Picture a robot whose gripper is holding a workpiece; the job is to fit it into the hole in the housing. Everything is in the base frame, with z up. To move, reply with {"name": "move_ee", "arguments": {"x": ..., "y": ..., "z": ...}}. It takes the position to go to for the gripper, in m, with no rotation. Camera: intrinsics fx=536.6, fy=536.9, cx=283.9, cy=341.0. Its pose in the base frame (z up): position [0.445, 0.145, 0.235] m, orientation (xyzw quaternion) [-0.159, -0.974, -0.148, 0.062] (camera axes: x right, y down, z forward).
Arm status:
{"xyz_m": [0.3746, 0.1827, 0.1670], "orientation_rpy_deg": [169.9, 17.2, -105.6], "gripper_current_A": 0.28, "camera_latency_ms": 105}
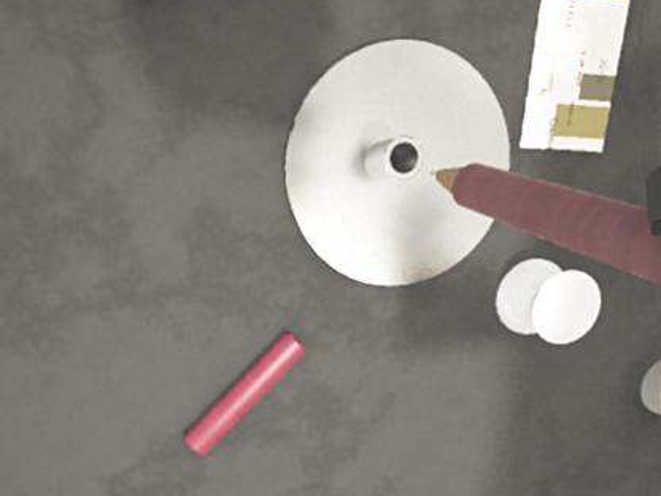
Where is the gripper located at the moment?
[0.3746, 0.1827, 0.1670]

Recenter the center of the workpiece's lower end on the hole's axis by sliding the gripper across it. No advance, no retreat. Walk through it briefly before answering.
Now at [0.3746, 0.1827, 0.1670]
Move by [-0.0197, -0.0015, 0.0000]
x: 0.3746 - 0.0197 = 0.3549
y: 0.1827 - 0.0015 = 0.1812
z: 0.1670 + 0.0000 = 0.1670
So: {"name": "move_ee", "arguments": {"x": 0.3549, "y": 0.1812, "z": 0.1670}}
